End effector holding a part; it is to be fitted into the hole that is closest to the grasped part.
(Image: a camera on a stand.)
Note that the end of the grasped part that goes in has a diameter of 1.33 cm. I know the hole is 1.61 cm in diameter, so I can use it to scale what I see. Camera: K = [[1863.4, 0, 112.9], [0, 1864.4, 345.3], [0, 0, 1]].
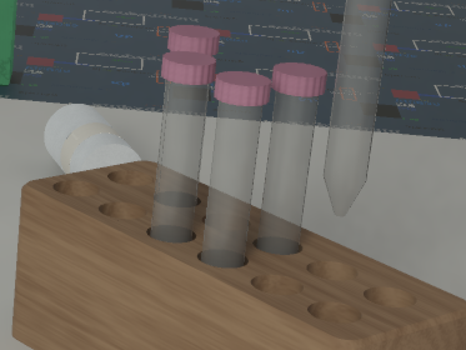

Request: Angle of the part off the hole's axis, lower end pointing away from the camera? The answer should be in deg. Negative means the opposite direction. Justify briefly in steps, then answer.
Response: If it were straight, the part would be seen about 71° from end-on
It's seen about 71° from end-on
Its rear end leans 71 - 71 = 0°
=> 0
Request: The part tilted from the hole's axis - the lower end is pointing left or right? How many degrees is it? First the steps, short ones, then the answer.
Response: Lower end at (339, 214)
50 mm back along its center line: (361, 55)
If it were straight, that would be at (362, 55)
The difference has a component of 0.9 px left
At about 3.4 px/mm, that's 0.9 / 3.4 = 0.3 mm
Its rear end leans asin(0.3 / 50) = 0° that way
=> 0°
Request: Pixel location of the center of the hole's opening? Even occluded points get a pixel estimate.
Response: (332, 270)
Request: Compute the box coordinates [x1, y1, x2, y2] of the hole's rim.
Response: [306, 261, 358, 280]
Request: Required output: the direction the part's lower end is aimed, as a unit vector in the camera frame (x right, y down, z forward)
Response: [-0.08, 0.91, 0.40]
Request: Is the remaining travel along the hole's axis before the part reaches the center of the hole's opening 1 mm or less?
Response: No
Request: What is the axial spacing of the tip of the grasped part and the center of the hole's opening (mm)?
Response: 18.1 mm
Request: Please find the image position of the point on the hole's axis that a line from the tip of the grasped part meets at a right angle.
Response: (340, 215)
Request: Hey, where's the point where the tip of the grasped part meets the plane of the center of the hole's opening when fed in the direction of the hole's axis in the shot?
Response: (331, 269)
